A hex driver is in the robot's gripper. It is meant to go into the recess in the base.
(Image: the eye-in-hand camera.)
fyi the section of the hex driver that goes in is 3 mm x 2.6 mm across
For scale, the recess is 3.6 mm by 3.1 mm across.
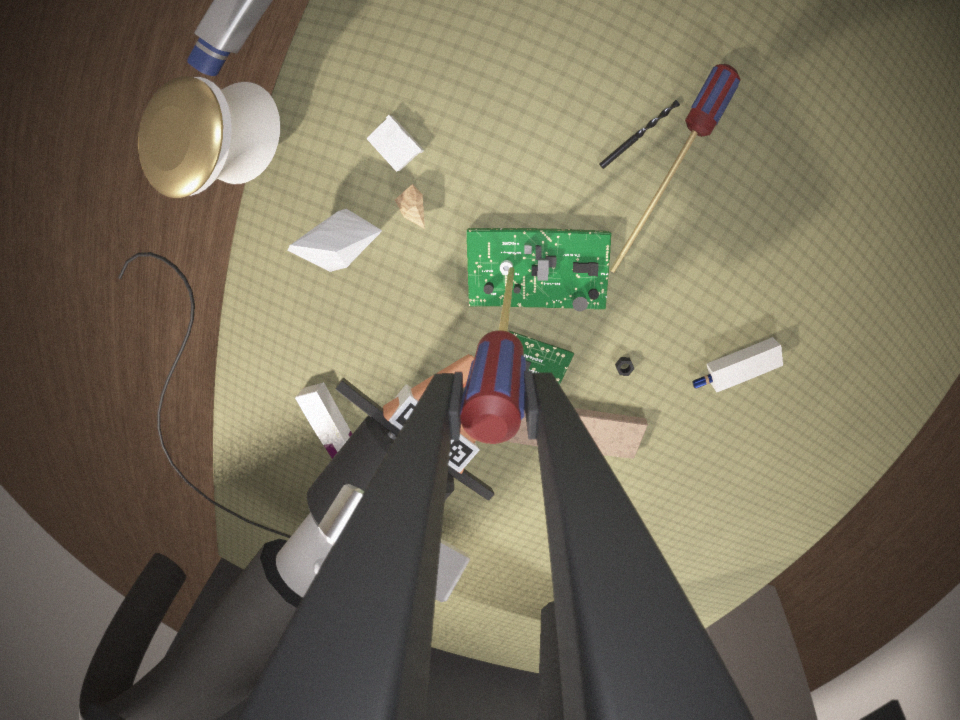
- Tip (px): [511, 269]
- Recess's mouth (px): [506, 268]
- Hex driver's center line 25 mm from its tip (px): [509, 285]
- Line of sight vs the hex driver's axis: 16.8 deg
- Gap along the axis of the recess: 1.8 mm
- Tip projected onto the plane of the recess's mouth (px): [511, 268]
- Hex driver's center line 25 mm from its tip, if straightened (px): [509, 284]
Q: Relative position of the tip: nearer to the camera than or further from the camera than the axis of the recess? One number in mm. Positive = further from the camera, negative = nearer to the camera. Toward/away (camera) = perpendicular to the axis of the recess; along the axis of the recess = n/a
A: -0.6
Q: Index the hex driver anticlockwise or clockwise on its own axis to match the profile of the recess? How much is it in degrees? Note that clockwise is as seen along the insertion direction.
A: Hard to tell from this view: probably between 9.0 deg clockwise and 31.0 deg anticlockwise. I'd look again from closer, or from another side.
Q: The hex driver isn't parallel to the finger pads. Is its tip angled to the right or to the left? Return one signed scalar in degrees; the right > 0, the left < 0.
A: 4.8
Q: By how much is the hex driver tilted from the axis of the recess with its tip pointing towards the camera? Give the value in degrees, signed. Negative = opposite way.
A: 1.0
